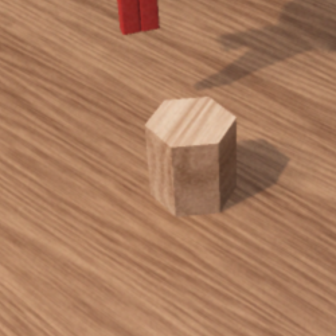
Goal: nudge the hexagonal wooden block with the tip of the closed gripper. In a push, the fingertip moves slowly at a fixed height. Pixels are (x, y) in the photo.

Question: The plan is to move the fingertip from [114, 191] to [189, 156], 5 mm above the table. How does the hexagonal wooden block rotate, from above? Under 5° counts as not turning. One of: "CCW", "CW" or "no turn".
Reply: CW

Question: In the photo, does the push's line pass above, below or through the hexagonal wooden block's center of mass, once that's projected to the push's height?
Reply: Above it

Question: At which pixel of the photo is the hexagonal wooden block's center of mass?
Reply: [192, 156]
